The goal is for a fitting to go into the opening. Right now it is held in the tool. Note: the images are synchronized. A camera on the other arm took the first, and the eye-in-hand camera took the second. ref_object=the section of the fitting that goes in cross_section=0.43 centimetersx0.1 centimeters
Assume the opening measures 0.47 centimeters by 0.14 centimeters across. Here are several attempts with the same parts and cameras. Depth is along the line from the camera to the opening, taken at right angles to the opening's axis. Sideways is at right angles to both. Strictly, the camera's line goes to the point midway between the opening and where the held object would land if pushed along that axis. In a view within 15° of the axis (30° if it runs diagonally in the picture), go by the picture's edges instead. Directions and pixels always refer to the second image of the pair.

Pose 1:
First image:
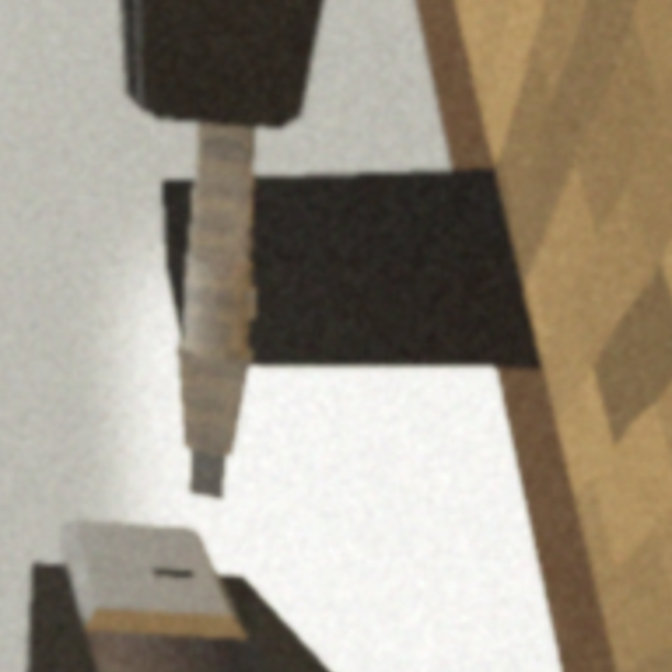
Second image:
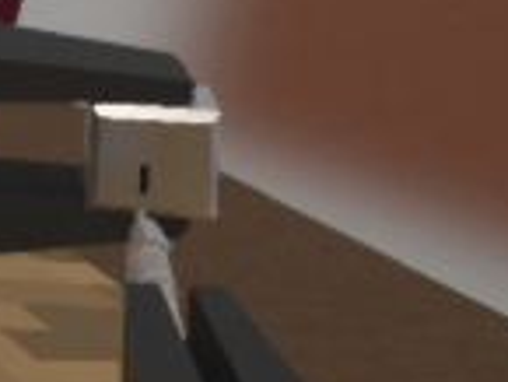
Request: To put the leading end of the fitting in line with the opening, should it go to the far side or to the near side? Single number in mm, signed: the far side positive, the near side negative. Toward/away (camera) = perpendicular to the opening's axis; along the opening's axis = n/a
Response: -2.2
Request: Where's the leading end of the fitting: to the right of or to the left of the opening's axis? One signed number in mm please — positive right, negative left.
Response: -2.8
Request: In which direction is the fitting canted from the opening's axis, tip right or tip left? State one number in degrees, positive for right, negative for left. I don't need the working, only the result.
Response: 0
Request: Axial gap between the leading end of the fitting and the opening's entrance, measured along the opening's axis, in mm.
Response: 10.2 mm

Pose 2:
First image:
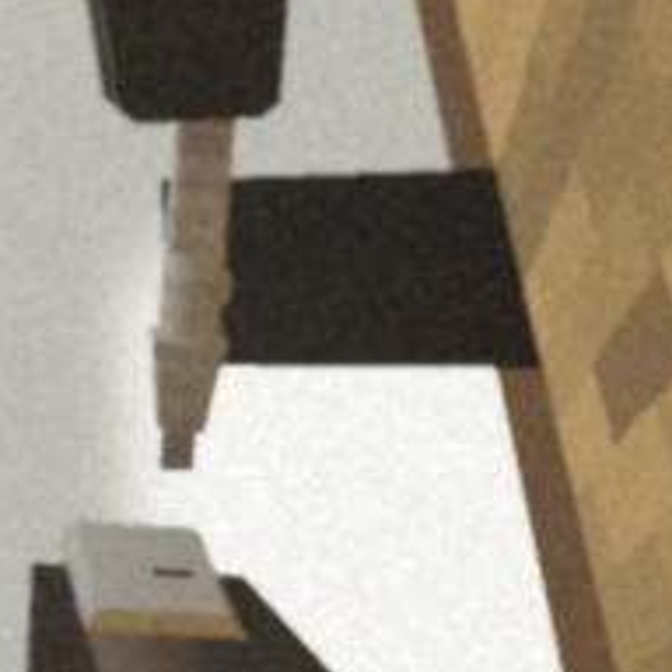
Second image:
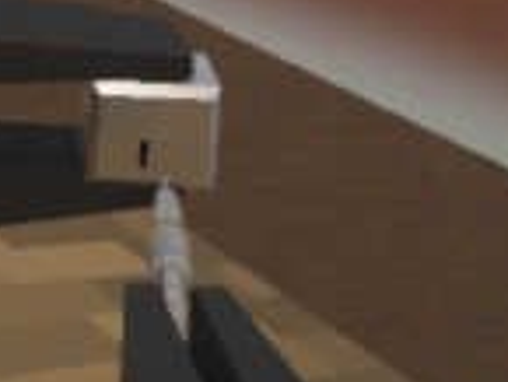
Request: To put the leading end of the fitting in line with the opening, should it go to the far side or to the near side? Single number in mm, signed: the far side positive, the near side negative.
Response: -0.6
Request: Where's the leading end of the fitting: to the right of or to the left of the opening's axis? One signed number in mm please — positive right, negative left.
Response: +1.5
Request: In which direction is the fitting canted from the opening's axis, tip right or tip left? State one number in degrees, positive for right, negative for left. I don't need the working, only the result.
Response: +7
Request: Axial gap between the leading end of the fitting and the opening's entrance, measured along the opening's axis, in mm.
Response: 11.4 mm

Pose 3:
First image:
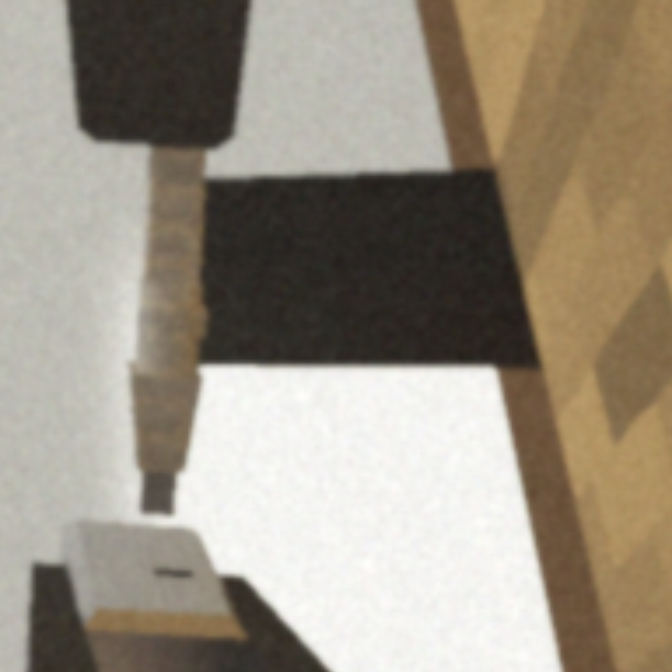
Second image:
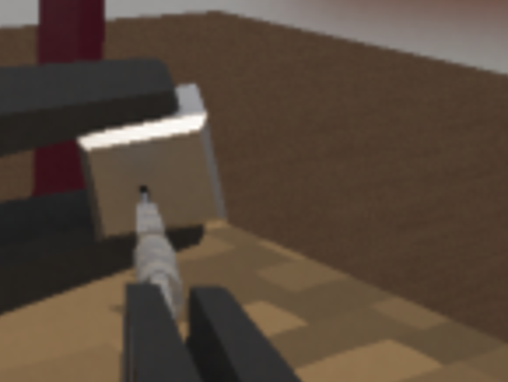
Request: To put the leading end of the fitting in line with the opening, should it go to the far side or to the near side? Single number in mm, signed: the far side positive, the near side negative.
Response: +2.3
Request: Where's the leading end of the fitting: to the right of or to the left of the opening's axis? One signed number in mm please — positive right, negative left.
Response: -0.1
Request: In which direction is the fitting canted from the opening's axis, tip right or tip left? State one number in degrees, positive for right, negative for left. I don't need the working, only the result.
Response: 0
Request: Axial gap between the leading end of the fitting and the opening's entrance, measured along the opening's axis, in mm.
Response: 6.8 mm

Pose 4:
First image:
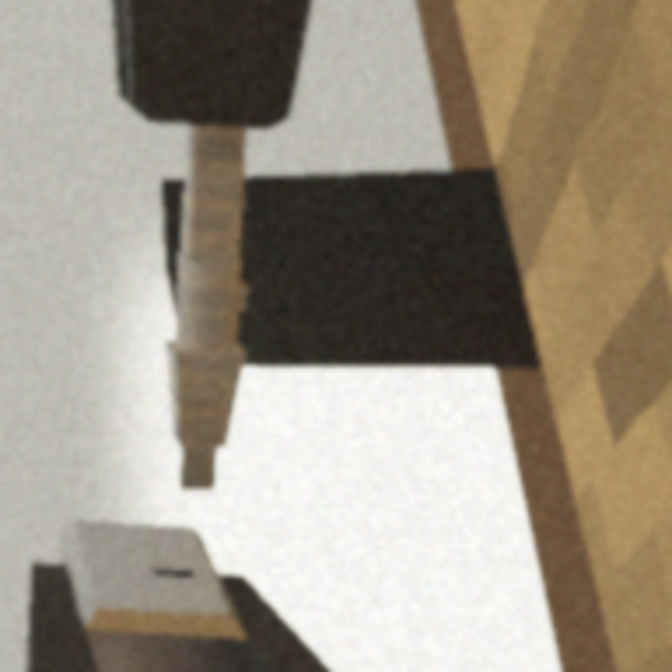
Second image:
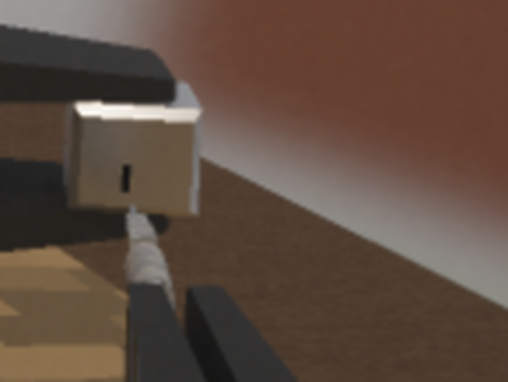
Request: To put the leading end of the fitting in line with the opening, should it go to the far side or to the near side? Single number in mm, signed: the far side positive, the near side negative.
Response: -2.1
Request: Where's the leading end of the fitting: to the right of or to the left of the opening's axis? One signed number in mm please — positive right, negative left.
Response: -0.8
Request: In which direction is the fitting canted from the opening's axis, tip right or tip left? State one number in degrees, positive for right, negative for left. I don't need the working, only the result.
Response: +1
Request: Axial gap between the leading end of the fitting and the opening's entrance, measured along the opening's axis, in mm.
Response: 10.0 mm

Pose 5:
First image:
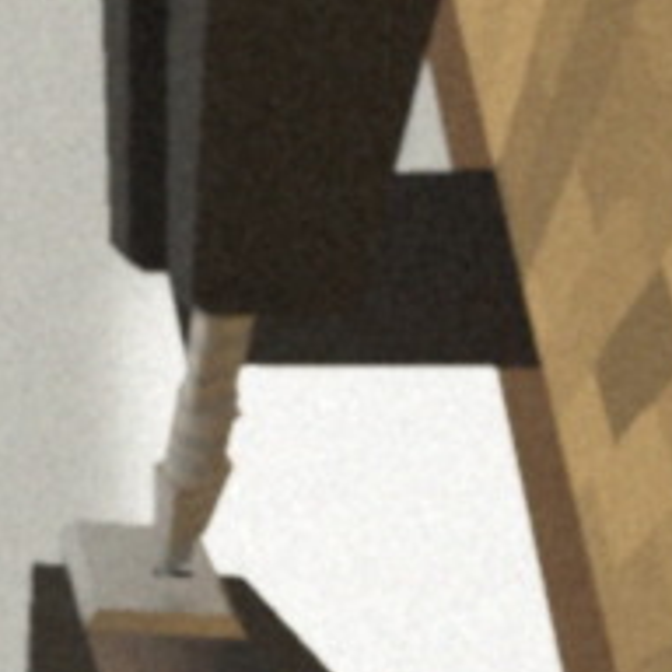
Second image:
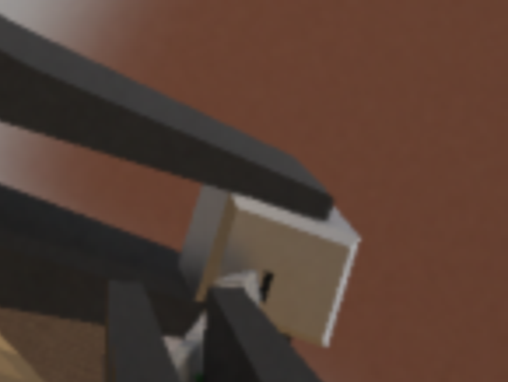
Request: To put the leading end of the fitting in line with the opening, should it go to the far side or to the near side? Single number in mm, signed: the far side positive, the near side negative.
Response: +2.2
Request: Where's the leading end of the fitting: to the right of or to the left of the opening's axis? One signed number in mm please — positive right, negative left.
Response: -1.1
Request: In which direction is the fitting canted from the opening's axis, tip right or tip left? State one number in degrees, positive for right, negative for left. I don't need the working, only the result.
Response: +16
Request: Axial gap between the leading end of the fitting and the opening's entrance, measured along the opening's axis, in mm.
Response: 2.0 mm

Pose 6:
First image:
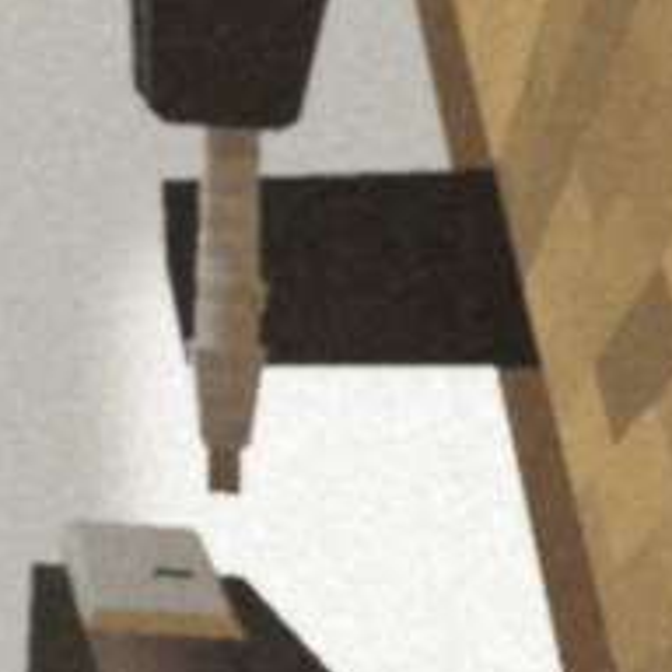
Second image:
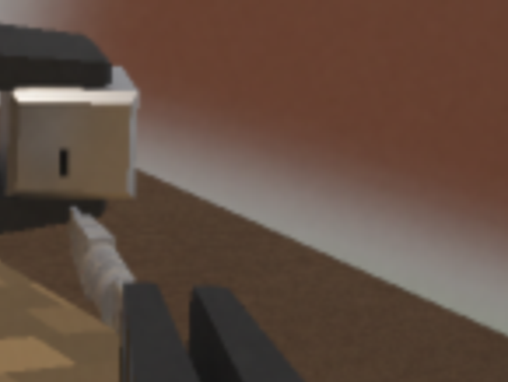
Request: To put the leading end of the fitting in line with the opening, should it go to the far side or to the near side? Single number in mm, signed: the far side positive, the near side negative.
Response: -5.0
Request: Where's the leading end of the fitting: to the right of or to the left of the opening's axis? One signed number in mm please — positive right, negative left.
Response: -2.2
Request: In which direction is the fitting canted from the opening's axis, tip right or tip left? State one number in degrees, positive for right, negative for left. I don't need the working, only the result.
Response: -5
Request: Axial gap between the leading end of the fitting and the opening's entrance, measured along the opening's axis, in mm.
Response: 9.6 mm
